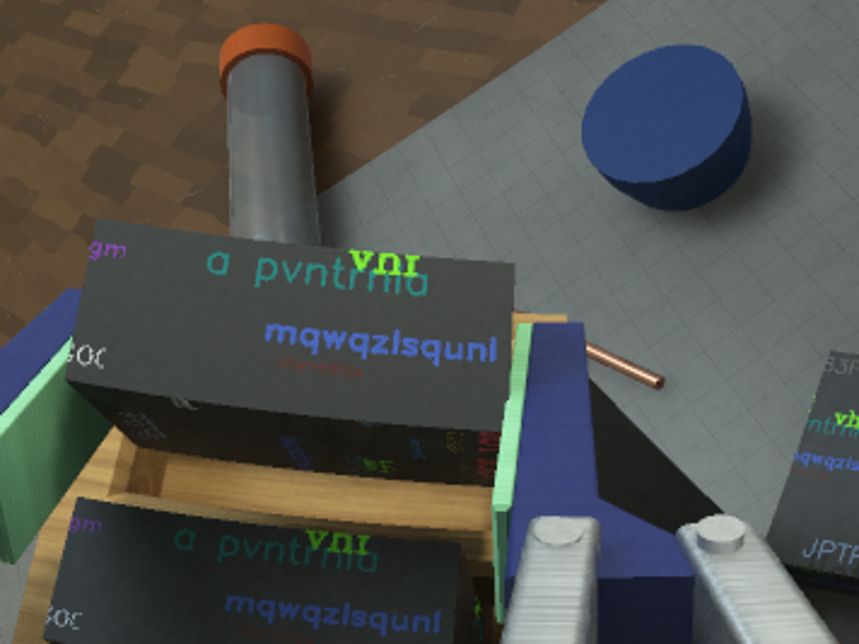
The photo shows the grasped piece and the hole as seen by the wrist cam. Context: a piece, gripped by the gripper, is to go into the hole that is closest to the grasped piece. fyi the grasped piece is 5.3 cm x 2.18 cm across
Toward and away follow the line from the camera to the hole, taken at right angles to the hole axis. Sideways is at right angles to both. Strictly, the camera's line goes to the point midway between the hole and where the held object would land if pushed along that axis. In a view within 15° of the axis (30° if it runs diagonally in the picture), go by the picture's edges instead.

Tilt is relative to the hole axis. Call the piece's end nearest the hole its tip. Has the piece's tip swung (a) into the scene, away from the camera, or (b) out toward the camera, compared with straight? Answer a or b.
a
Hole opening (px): (315, 434)
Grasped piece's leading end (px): (322, 403)
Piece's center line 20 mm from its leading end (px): (307, 368)
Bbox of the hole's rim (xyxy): [121, 342, 508, 527]
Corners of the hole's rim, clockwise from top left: (158, 342), (508, 371), (497, 527), (121, 487)
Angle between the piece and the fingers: 44°
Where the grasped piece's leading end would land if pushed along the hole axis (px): (335, 435)
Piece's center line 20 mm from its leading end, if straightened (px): (296, 340)
